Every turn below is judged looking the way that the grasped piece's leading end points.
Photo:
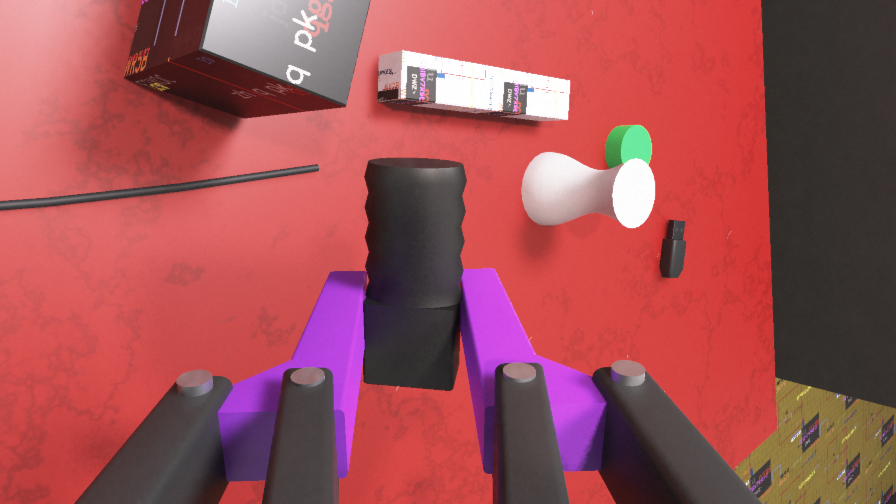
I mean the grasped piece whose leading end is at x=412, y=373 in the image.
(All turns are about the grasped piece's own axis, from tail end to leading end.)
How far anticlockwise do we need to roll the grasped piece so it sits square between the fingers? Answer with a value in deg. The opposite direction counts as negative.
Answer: 10
